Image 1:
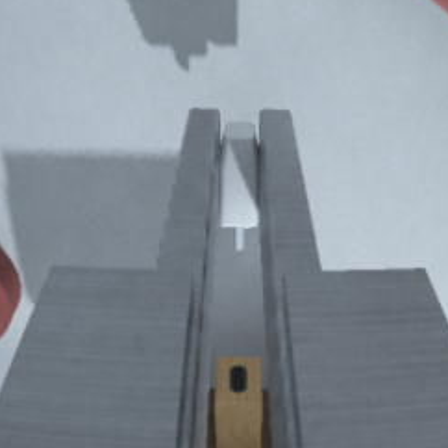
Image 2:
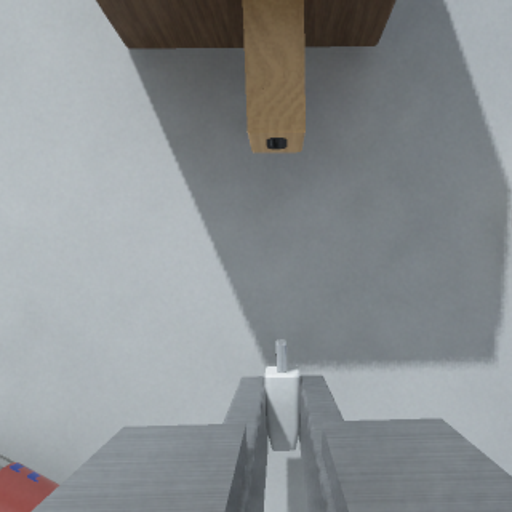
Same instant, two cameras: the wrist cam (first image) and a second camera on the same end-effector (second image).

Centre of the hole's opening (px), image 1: (238,378)
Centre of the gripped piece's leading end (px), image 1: (238,240)
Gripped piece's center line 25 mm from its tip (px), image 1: (239,136)
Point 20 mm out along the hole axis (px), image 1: (238,322)
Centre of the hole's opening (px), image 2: (276,143)
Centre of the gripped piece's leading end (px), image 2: (281,341)
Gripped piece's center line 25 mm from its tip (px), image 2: (283,439)
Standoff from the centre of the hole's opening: 44.0 mm
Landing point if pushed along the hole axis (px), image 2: (276,143)
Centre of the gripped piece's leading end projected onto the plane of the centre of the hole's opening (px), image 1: (238,378)
